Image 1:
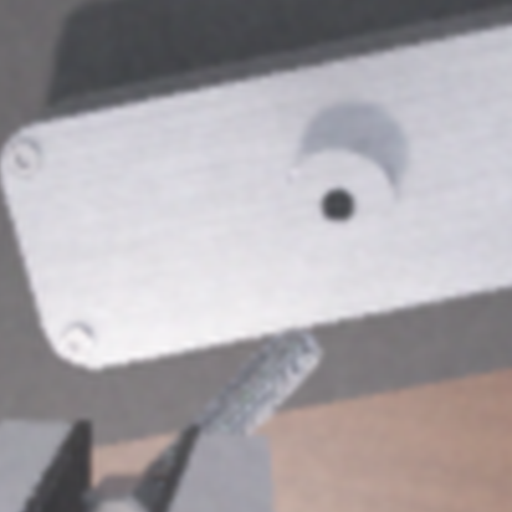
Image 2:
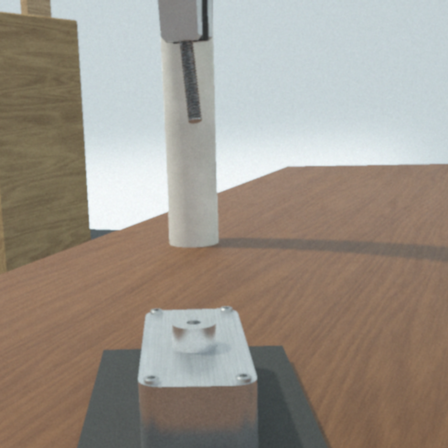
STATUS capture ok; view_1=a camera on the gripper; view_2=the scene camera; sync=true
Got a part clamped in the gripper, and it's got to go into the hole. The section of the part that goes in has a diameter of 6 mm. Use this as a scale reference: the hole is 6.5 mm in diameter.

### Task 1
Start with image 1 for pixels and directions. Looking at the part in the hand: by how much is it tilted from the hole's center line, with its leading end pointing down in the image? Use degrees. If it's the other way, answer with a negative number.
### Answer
-8
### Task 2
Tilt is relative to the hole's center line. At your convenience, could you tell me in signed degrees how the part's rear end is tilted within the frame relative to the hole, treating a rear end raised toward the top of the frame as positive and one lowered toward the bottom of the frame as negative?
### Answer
-8°
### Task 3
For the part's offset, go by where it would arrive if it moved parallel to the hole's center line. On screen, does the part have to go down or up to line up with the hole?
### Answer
Down
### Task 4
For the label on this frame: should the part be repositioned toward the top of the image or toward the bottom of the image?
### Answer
Bottom
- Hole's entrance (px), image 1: (338,205)
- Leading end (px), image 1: (298,346)
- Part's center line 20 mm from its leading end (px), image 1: (226,423)
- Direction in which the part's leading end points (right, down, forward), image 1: [0.35, -0.41, 0.84]
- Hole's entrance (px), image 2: (193,322)
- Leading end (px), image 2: (195,121)
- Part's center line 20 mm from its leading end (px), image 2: (190,76)
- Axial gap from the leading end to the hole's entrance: 88.0 mm
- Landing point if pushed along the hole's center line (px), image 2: (201,322)
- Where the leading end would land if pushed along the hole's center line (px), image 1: (340,185)
